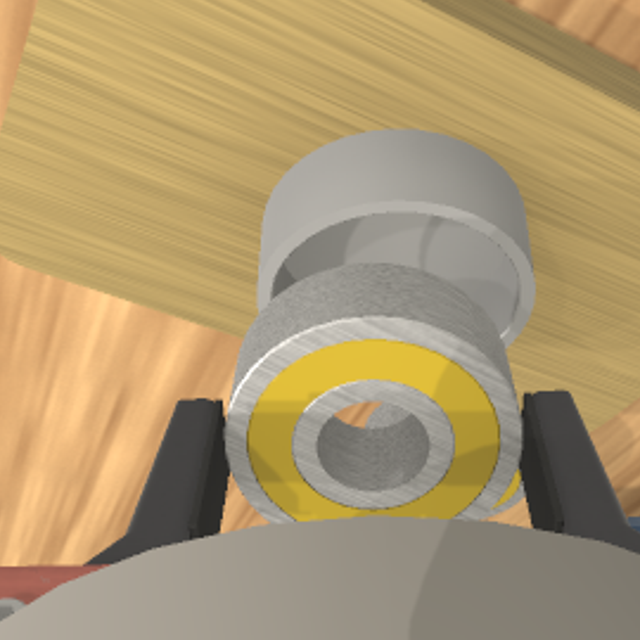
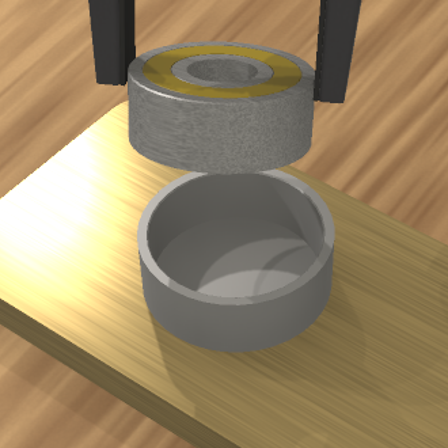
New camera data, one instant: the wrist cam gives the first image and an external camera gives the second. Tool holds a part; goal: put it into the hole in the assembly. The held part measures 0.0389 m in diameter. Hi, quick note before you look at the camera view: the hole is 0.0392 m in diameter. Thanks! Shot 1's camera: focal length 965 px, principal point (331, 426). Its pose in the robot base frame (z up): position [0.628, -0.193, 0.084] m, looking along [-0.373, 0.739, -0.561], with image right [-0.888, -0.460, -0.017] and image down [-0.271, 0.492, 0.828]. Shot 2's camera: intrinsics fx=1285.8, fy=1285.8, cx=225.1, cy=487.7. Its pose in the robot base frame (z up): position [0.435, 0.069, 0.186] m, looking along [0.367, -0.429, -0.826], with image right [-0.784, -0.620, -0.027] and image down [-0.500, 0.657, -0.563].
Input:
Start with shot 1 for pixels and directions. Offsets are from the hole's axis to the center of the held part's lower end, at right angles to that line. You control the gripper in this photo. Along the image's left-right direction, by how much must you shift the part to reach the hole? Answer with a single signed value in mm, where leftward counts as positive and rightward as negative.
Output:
-4 mm

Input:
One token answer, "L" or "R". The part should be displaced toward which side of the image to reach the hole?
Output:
R

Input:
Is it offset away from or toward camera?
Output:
Toward

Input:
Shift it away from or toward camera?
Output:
Away

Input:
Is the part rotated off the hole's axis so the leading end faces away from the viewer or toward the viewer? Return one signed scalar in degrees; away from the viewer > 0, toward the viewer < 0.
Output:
20

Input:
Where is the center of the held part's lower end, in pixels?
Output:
(371, 386)

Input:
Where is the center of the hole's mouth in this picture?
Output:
(395, 304)

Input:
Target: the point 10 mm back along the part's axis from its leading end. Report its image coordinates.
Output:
(372, 428)

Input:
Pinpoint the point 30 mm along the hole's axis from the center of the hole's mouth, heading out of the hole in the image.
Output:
(399, 464)

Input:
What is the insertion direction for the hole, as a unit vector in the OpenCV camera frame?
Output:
[0.02, -0.83, 0.56]

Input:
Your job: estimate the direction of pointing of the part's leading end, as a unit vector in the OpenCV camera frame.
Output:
[0.02, -0.59, 0.81]

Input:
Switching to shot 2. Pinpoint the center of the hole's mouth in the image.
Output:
(235, 231)

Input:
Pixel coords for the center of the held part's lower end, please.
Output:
(220, 138)

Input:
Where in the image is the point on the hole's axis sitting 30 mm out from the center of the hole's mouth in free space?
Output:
(232, 124)

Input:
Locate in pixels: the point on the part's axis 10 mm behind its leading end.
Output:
(221, 91)

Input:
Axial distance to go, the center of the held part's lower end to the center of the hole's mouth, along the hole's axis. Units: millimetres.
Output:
21 mm

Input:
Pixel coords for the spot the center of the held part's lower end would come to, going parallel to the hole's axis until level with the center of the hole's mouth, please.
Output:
(222, 210)

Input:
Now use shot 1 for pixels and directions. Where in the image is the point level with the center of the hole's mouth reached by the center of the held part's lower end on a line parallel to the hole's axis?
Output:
(370, 278)

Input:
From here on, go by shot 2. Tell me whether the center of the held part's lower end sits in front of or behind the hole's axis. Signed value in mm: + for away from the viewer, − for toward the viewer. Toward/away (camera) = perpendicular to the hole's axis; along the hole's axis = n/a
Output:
7

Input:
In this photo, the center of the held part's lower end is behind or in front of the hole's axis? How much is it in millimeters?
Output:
7 mm behind
